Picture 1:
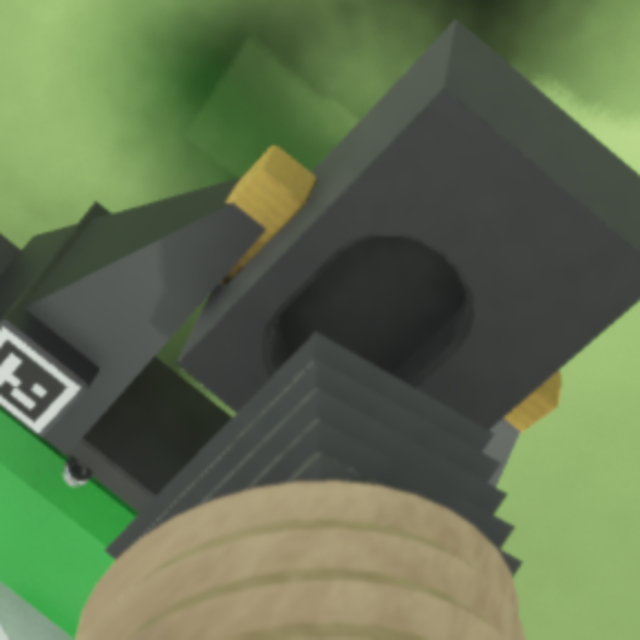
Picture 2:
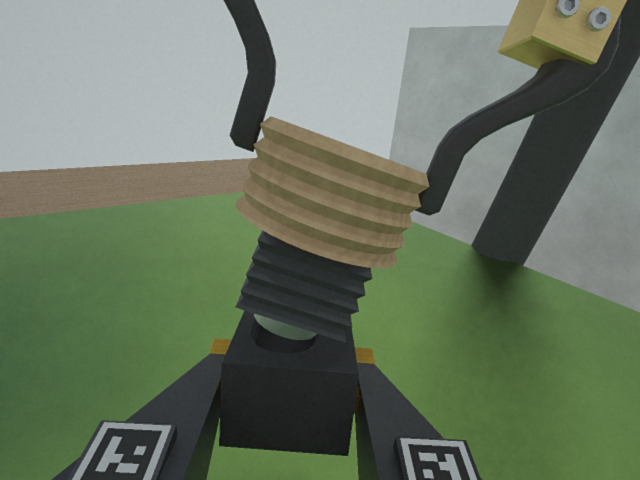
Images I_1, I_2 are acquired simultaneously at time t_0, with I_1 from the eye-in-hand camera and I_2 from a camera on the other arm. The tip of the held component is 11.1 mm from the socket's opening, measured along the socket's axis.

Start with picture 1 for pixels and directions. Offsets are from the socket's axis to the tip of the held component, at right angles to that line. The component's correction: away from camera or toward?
Toward the camera.

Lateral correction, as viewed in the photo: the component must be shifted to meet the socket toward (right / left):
Right

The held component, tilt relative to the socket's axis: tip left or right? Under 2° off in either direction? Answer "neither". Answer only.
Left

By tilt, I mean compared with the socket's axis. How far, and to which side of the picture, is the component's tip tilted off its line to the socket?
13° to the left

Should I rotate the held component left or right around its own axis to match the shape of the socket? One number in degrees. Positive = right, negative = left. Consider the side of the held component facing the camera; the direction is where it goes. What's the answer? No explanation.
1

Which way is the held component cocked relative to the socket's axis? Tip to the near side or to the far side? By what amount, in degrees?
6° to the near side

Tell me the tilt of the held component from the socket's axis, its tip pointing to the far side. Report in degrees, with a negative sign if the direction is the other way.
-6
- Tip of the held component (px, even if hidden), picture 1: (293, 444)
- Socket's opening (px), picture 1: (365, 331)
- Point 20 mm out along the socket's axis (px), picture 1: (342, 429)
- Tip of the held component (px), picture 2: (286, 312)
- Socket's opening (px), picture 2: (286, 326)
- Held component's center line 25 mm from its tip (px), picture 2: (315, 233)
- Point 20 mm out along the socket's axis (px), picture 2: (290, 268)
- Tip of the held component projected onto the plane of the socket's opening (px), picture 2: (284, 346)
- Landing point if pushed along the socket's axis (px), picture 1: (309, 390)
